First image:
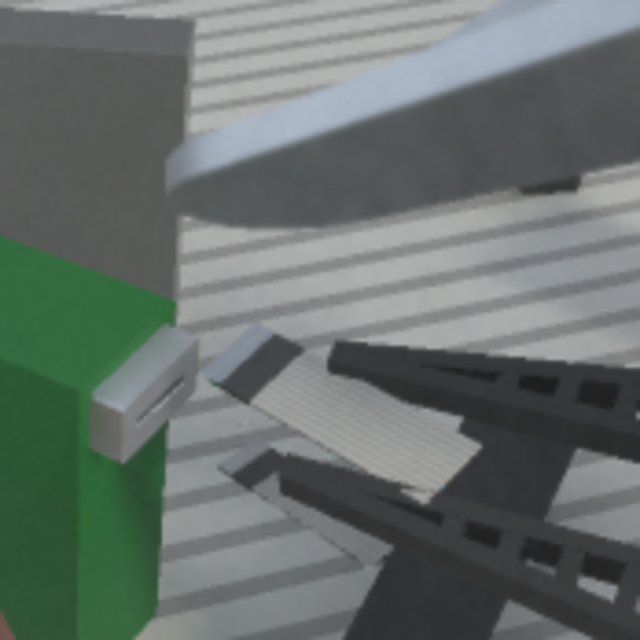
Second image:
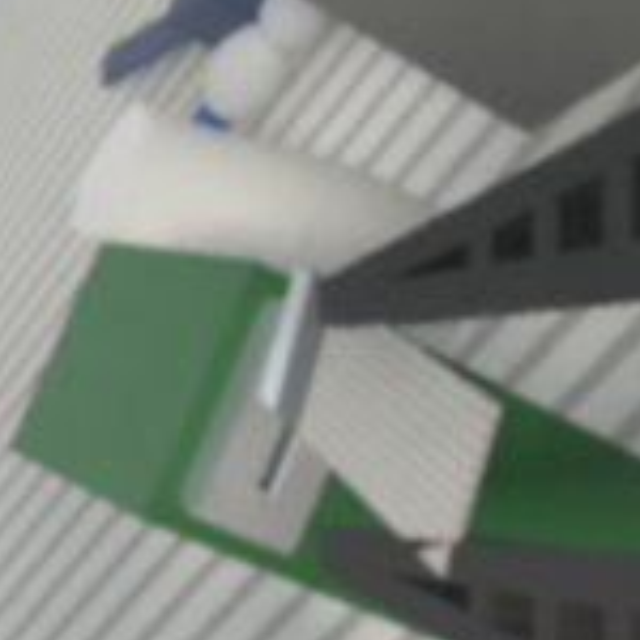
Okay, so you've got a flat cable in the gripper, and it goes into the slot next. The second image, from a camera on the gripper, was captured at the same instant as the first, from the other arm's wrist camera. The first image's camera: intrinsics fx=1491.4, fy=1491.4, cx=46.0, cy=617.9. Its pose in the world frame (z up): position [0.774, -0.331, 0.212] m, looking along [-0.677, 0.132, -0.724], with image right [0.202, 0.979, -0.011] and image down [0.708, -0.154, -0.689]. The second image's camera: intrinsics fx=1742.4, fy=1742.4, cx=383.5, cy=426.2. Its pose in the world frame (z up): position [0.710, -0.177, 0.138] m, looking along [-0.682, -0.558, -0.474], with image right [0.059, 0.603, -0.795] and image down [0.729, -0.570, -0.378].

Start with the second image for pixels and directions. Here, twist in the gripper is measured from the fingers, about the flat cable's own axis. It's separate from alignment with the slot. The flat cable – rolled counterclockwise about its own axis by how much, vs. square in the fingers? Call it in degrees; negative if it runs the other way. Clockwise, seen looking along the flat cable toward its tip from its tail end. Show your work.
Across its tip, its midline runs from [265, 398] to [303, 263]
Square in the fingers, that would run from [277, 399] to [291, 262]
So it's rolled about 10° clockwise
=> -10
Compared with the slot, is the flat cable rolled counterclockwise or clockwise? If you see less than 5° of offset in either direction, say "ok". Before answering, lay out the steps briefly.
Across its tip, its midline runs from [265, 398] to [303, 263]
Matched to the slot, that would run from [250, 393] to [318, 268]
So it's rolled about 14° counterclockwise
=> Counterclockwise
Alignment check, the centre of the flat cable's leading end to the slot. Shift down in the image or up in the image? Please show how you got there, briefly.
Tip at [284, 331], slot at [292, 428]
Gap along the axis ≈ 7.1 mm
Pushed straight in, it lands at [254, 325]
Its miss has a component of 90.2 px up in the image
Scale that way ≈ 10.37 px/mm
Offset = 90.2 / 10.37 = 8.7 mm
=> Down
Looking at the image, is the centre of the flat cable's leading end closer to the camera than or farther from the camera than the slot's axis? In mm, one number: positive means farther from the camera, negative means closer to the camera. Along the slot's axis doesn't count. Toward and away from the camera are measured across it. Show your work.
The second image: tip at [284, 331], slot at [292, 428]
The first image: tip at [228, 349], slot at [161, 399]
Let g be the gap along the axis, d the offset away from the second image's camera, and s the offset downward in the second image
s ≈ -8.7 mm
In the second image it looks -3.4 mm out along the axis: 0.43 g + 0.9 d + 0.05 s = -3.4
In the first image it looks 6.6 mm out along the axis: 0.92 g + 0.3 d - 0.24 s = 6.6
Solving: g = 7.1 mm, d = -6.7 mm
=> -6.7
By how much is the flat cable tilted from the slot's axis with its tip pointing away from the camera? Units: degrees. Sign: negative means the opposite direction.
2
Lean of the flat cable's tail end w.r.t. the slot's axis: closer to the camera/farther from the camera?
Closer
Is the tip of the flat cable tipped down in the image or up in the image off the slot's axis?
Up
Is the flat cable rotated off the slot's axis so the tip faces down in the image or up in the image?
Up
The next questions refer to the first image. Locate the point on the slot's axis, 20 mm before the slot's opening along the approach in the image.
[273, 445]
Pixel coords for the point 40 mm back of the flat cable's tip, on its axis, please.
[440, 468]
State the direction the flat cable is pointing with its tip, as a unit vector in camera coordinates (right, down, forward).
[-0.69, -0.51, 0.51]
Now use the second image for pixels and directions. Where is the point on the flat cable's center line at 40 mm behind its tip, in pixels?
[458, 480]
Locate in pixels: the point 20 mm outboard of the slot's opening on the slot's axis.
[386, 459]
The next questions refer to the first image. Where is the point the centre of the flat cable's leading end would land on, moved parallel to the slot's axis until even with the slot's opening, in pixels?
[188, 334]
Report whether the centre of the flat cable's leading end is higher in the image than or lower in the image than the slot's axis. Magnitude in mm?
Higher, 11.0 mm
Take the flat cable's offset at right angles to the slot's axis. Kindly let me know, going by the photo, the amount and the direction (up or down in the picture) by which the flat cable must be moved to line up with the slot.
Down, 11.0 mm
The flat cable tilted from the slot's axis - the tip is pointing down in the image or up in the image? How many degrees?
Up, 7°
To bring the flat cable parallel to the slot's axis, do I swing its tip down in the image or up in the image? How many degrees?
Down, 7°
